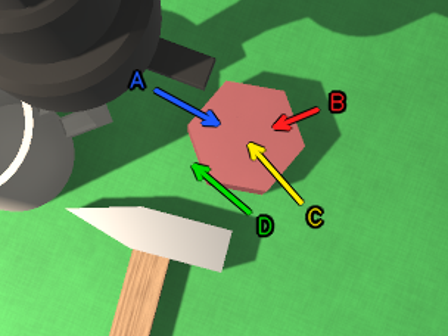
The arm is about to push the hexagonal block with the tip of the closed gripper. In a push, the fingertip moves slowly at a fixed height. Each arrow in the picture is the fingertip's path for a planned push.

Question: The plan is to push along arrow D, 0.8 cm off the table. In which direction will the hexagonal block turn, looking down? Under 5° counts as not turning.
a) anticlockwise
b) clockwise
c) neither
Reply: b
